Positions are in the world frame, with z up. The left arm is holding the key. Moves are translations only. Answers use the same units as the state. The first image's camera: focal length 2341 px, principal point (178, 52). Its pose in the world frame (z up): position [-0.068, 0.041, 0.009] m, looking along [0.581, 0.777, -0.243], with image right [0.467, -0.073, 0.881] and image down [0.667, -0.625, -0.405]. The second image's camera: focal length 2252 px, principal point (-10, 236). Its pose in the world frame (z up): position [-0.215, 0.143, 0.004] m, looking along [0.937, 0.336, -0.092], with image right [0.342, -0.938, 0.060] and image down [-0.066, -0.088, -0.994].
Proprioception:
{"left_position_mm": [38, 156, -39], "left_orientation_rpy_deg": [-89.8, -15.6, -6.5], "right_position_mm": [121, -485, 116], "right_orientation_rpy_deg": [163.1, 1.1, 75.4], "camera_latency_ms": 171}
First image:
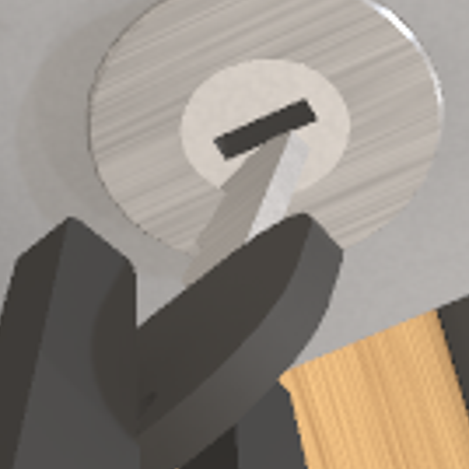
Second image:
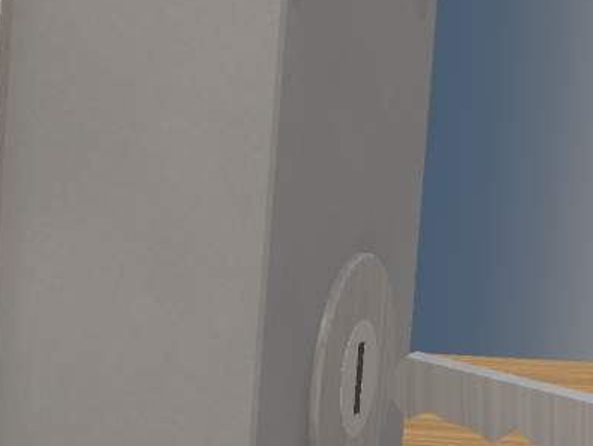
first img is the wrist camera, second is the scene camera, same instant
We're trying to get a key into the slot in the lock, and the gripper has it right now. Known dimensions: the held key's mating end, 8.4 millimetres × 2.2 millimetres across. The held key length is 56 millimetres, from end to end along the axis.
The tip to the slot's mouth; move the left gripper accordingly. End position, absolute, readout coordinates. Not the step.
[38, 160, -39]
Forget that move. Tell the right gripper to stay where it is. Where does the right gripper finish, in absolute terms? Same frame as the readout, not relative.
[121, -485, 116]
